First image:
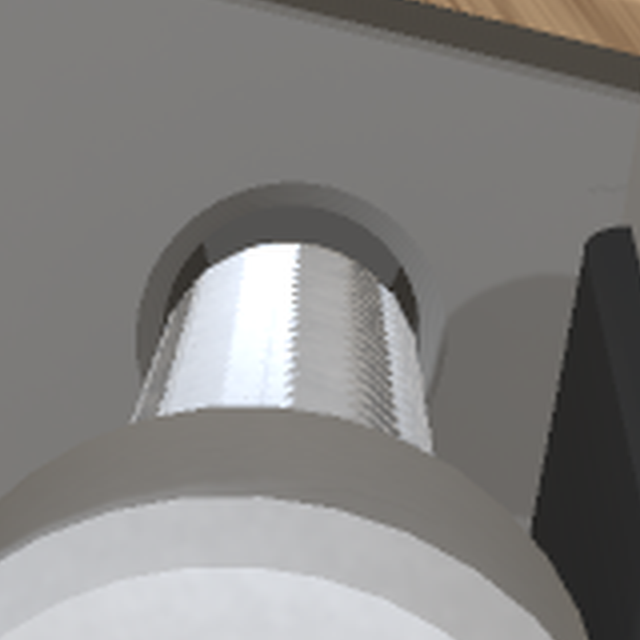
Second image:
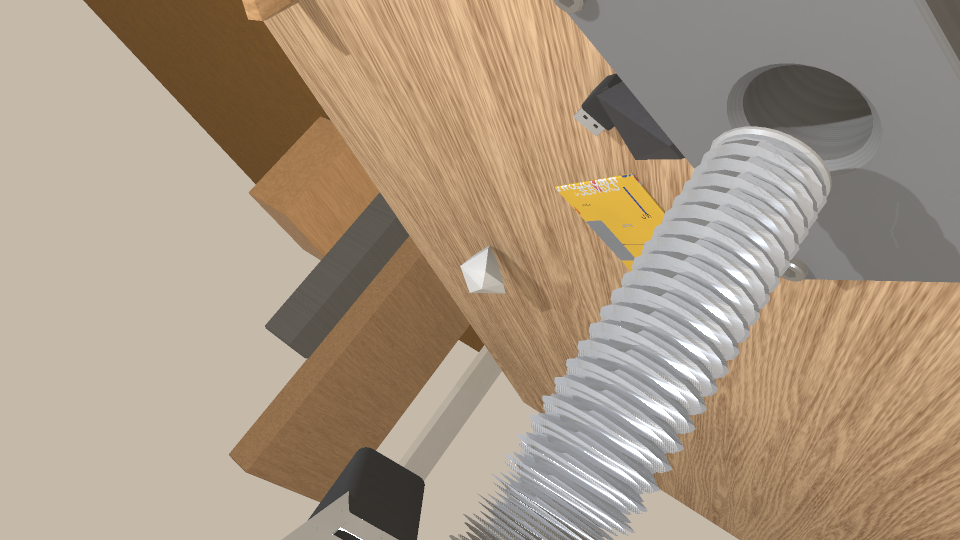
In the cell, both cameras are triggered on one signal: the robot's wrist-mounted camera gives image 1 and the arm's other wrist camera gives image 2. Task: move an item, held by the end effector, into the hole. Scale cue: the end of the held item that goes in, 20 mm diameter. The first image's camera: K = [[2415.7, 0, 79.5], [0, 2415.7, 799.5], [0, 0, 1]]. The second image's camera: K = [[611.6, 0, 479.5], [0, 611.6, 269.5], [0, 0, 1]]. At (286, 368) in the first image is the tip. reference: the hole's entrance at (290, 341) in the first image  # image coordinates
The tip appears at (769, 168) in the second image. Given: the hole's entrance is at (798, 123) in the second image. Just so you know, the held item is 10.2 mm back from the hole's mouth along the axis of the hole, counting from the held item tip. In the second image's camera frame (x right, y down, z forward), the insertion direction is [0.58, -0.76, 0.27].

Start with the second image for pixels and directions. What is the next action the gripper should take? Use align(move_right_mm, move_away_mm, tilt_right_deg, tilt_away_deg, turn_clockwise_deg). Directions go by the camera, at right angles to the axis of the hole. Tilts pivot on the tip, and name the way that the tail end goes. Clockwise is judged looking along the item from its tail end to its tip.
align(0.1, -0.2, 0, 0, 0)
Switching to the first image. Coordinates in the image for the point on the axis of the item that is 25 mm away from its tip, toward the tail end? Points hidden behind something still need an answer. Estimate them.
(278, 441)
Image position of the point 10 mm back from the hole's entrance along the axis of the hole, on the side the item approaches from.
(286, 365)
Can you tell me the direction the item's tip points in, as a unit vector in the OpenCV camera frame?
[0.10, -0.36, 0.93]
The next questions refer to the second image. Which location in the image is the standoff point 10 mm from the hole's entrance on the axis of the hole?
(771, 166)
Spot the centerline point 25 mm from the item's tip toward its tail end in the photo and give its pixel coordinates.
(695, 287)
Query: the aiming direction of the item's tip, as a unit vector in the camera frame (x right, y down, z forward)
[0.58, -0.77, 0.27]
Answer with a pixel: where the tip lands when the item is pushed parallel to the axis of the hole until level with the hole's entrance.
(797, 124)
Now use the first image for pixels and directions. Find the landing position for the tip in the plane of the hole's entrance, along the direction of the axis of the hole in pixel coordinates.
(289, 343)
